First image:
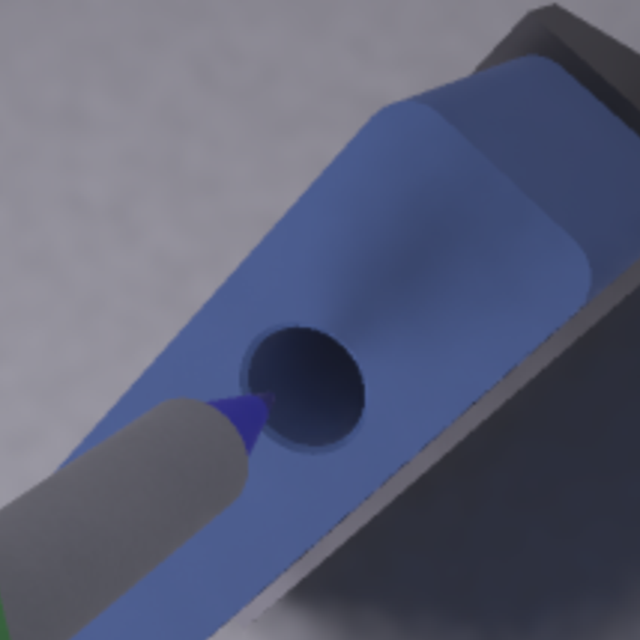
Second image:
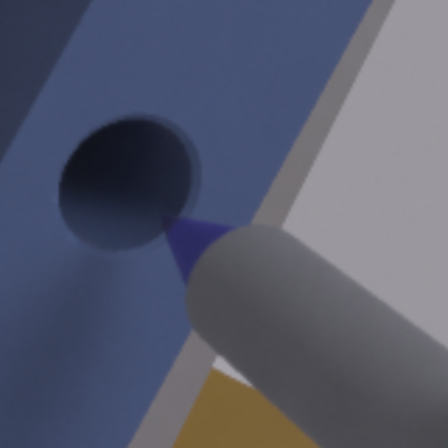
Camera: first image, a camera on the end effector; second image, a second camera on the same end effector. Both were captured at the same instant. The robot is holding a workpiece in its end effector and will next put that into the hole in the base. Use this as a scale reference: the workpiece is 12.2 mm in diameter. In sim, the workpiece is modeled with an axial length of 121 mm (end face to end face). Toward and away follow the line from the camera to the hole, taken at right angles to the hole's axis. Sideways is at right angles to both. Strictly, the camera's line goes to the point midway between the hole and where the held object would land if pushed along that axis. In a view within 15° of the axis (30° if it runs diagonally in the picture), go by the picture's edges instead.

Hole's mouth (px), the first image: (302, 388)
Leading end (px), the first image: (270, 397)
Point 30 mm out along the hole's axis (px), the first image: (171, 476)
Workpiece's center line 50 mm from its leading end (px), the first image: (22, 582)
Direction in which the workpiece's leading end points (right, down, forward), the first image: [0.58, -0.26, 0.78]
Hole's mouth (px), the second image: (130, 187)
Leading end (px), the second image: (166, 220)
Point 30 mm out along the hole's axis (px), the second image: (270, 293)
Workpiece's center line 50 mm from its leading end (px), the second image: (426, 433)
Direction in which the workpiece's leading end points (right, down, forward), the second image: [-0.60, -0.28, 0.75]
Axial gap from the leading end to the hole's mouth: 7 mm
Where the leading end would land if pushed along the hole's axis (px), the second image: (135, 196)
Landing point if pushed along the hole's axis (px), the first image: (299, 378)

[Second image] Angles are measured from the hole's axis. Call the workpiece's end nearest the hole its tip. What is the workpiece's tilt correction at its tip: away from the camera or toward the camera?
The tip needs 2° toward the camera.

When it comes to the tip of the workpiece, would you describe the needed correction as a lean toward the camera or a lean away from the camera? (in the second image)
Toward

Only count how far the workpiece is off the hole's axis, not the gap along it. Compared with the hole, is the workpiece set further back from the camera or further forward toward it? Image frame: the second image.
Further back

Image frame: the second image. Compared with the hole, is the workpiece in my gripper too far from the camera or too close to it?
It's too far from the camera.

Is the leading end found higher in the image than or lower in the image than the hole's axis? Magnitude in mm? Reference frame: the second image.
0 mm

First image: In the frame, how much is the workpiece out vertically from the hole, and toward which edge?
1 mm, toward the top edge

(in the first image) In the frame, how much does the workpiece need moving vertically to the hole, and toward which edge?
1 mm, toward the bottom edge
